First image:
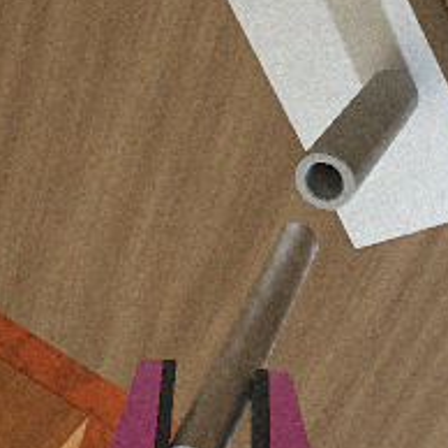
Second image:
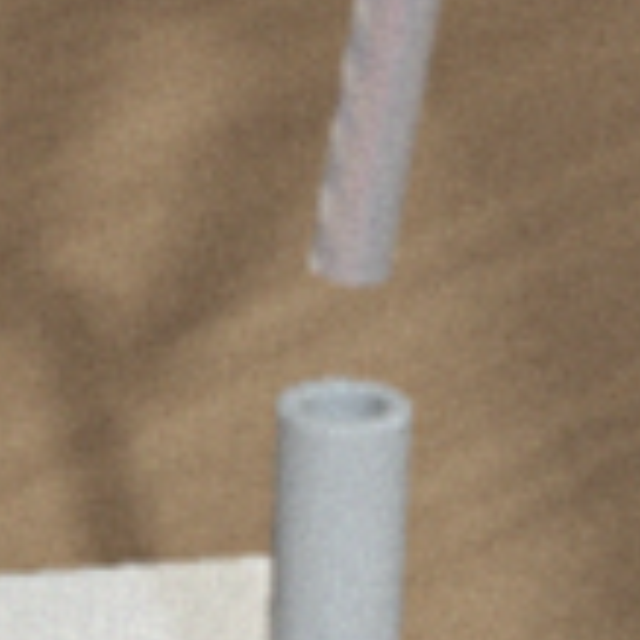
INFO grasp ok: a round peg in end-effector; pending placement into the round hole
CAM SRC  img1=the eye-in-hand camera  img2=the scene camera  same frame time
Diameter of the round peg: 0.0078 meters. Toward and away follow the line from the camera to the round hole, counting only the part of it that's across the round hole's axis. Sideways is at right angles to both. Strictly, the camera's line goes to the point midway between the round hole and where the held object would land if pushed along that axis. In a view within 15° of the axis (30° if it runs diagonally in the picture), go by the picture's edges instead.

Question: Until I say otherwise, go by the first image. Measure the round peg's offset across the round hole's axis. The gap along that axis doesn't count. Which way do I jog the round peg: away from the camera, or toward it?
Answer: toward
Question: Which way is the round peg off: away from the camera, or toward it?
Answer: away
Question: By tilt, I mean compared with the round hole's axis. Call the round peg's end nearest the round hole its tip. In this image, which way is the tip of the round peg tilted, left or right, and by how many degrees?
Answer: Left, 7.0 degrees
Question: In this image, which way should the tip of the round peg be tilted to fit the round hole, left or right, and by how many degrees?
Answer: Right, 7.0 degrees
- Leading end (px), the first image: (298, 240)
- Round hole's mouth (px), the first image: (323, 181)
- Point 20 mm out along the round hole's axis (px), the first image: (284, 230)
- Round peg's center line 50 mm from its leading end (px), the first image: (213, 417)
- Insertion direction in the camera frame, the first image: [0.38, -0.43, 0.82]
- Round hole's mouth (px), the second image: (344, 402)
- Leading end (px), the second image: (349, 267)
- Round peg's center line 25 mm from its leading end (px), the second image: (392, 26)
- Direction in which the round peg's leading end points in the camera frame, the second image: [-0.24, 0.89, 0.38]
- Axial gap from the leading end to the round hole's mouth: 15.7 mm
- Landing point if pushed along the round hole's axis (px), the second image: (342, 420)
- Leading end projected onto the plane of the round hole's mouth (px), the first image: (327, 202)
